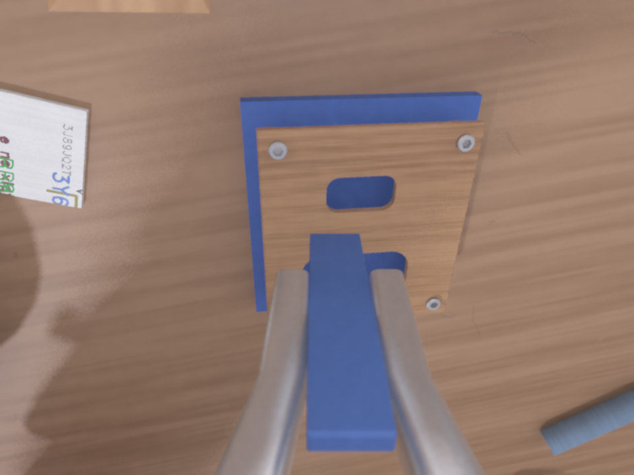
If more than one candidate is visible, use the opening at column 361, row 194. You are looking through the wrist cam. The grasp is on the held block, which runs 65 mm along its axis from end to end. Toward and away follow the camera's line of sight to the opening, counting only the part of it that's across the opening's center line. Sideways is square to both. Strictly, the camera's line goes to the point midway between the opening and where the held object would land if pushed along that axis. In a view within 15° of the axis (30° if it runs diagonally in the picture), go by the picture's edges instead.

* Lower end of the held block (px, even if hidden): (334, 239)
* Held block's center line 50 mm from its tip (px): (345, 370)
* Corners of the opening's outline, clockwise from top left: (326, 178), (397, 174), (393, 209), (325, 213)
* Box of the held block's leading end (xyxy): [311, 234, 357, 245]
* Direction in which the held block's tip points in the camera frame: [0.00, -0.47, 0.88]
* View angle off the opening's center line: 30.6°
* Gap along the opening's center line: 12 mm
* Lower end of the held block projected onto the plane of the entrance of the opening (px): (327, 218)
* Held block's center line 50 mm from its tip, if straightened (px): (379, 382)

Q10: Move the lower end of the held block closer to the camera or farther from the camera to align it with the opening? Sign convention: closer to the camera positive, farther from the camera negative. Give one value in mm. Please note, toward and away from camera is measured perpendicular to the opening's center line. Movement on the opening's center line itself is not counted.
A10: 4

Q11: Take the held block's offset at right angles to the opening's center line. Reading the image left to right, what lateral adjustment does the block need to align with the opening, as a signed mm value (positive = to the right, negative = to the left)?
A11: +12 mm

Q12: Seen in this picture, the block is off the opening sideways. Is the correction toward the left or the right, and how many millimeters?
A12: Toward the right, 12 mm

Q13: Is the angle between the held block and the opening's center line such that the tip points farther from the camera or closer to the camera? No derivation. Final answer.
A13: Farther

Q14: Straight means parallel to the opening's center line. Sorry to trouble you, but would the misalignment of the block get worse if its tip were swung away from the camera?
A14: Yes

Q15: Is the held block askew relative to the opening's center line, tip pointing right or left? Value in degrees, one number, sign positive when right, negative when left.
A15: 5.6

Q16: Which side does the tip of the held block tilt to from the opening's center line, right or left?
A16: Right
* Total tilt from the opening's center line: 8.8°
